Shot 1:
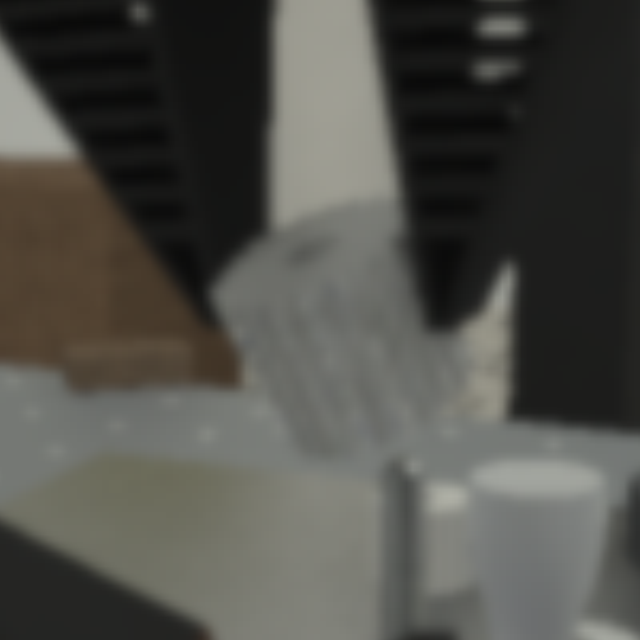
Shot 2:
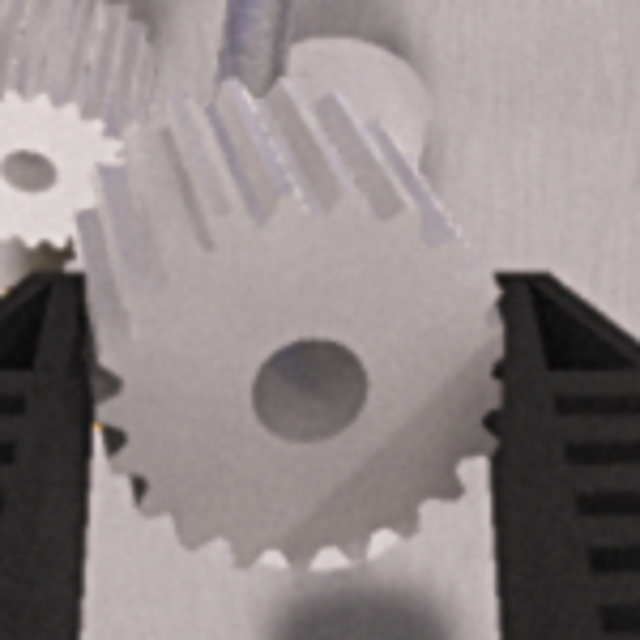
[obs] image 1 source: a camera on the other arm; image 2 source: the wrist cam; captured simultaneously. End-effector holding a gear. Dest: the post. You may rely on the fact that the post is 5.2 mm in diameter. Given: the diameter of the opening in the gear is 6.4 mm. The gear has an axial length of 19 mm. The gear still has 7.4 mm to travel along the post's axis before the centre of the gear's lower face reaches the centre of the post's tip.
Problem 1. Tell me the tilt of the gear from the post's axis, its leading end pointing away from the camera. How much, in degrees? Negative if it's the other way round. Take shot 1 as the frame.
16
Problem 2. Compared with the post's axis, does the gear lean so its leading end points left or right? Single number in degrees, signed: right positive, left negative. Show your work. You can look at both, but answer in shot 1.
Leading end at (378, 398)
10 mm back along its center line: (344, 323)
If it were straight, that would be at (379, 309)
The difference has a component of 35.1 px left
At about 9.2 px/mm, that's 35.1 / 9.2 = 3.8 mm
Its back end leans asin(3.8 / 10) = 22° that way, so its leading end points right
Answer: 22
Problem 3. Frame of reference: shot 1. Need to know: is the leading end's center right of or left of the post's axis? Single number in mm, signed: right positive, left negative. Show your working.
Leading end at (378, 398), post at (402, 459)
Gap along the axis ≈ 7.4 mm
Pushed straight on, it lands at (378, 463)
Its miss has a component of 24.2 px left
Scale that way ≈ 8.9 px/mm
Offset = 24.2 / 8.9 = 2.7 mm
Answer: -2.7
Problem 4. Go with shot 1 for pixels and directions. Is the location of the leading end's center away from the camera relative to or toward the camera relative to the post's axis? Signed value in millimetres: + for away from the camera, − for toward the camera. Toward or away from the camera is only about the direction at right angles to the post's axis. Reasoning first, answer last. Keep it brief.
Shot 1: leading end at (378, 398), post at (402, 459)
Shot 2: leading end at (251, 252), post at (234, 199)
Let g be the gap along the axis, d the offset away from shot 1's camera, and s the offset to the right in shot 1
s ≈ -2.7 mm
In shot 1 it looks 6.6 mm out along the axis: 0.96 g + 0.26 d = 6.6
In shot 2 it looks 1.4 mm across the axis (right is positive): 0.51 d - 0.86 s = 1.4
Solving: g = 7.4 mm, d = -1.8 mm
Answer: -1.8
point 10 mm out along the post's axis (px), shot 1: (403, 372)
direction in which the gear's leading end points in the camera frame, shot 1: [0.28, 0.80, 0.53]
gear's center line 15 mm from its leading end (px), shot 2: (295, 357)
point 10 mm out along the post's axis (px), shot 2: (220, 311)
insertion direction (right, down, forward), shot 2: [0.07, -0.65, 0.76]
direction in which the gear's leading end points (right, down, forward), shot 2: [-0.18, -0.30, 0.94]
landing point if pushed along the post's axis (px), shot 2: (260, 170)
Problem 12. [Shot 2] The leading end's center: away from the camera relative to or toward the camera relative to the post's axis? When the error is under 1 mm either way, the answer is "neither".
toward
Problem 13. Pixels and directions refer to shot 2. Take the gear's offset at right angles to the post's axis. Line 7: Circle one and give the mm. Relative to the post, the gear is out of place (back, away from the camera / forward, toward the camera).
Forward, toward the camera, 2.9 mm
